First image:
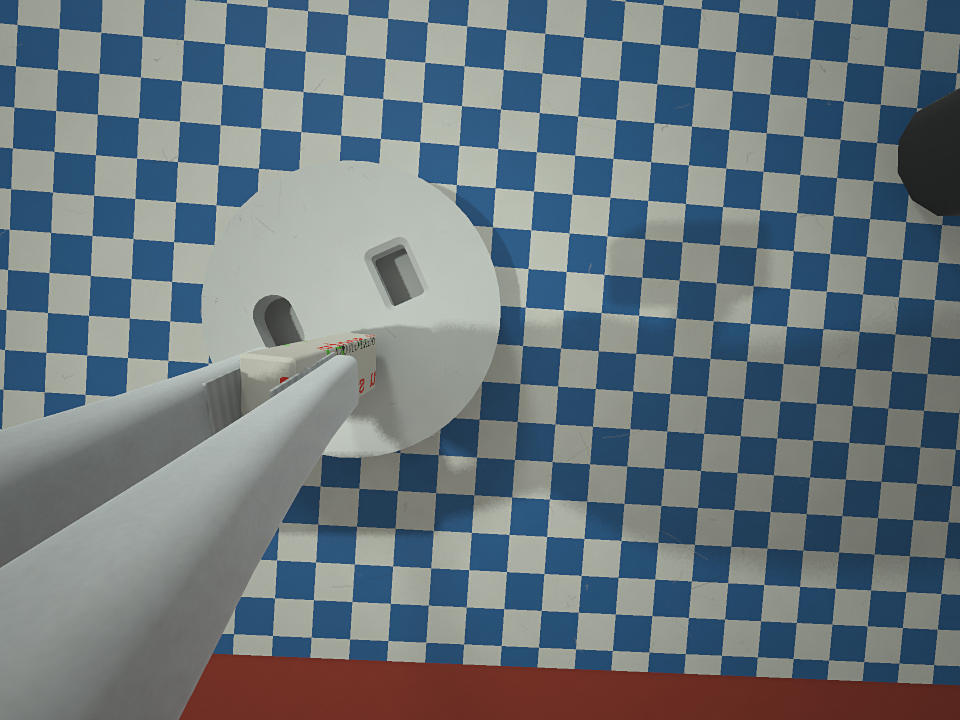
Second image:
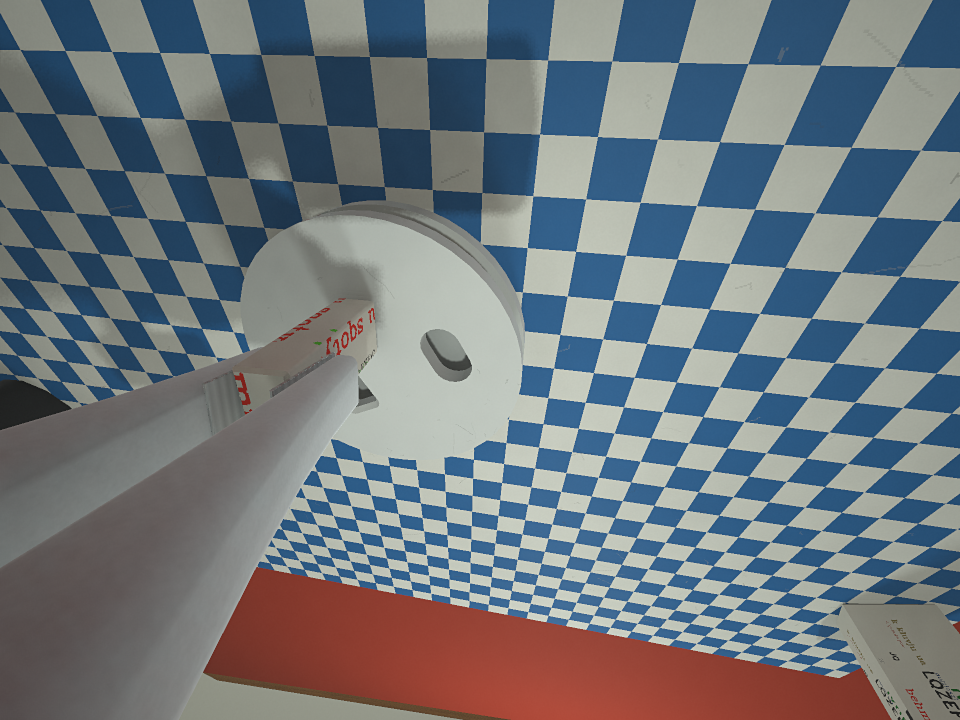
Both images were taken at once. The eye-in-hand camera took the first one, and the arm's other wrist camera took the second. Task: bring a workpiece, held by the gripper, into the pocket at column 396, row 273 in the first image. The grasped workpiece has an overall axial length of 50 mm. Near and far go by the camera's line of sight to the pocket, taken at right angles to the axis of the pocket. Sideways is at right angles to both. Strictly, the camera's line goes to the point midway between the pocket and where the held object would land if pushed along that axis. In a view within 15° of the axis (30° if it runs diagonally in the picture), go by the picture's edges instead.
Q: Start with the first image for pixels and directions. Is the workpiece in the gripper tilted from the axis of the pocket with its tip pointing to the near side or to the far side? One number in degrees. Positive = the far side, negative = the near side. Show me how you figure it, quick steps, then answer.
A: Tip at [360, 360]
50 mm back along its center line: [266, 400]
If it were straight, that would be at [283, 366]
The difference has a component of 5.9 px to the far side
At about 4.87 px/mm, that's 5.9 / 4.87 = 1.2 mm
Its rear end leans asin(1.2 / 50) = 1° that way, so its tip points to the near side
Answer: -1
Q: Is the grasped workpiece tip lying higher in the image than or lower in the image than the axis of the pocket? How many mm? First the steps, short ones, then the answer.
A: Tip at [360, 360], pocket at [396, 273]
Gap along the axis ≈ 1.8 mm
Pushed straight in, it lands at [361, 360]
Its miss has a component of 93.0 px toward the bottom of the picture
Scale that way ≈ 2.81 px/mm
Offset = 93.0 / 2.81 = 33.1 mm
Answer: Lower, 33.1 mm
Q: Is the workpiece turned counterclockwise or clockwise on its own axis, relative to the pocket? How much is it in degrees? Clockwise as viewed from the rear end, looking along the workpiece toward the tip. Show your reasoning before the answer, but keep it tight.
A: Across its tip, its midline runs from [359, 383] to [360, 336]
Matched to the pocket, that would run from [371, 381] to [348, 338]
So it's rolled about 29° clockwise
Answer: Clockwise, 29 degrees
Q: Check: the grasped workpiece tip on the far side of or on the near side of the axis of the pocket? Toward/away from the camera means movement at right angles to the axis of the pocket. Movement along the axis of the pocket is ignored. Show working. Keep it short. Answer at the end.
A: The first image: tip at [360, 360], pocket at [396, 273]
The second image: tip at [359, 325], pocket at [349, 389]
Let g be the gap along the axis, d the offset away from the first image's camera, and s the offset downward in the first image
s ≈ 33.1 mm
In the first image it looks -12.5 mm out along the axis: 0.29 g + 0.86 d - 0.42 s = -12.5
In the second image it looks -19.6 mm out along the axis: 0.75 g - 0.21 d - 0.62 s = -19.6
Solving: g = 1.5 mm, d = 1.1 mm
Answer: Far side
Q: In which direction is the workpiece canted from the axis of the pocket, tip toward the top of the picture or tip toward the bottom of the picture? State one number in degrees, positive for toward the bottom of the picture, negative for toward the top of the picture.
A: -9
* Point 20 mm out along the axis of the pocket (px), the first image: [382, 258]
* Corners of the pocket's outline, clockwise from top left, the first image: [368, 255], [401, 241], [424, 291], [391, 306]
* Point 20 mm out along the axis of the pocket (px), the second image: [323, 425]
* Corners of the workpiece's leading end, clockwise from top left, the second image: [341, 299], [372, 302], [375, 349], [346, 346]
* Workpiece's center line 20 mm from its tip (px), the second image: [332, 350]
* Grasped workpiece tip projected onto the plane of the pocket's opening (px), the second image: [361, 323]
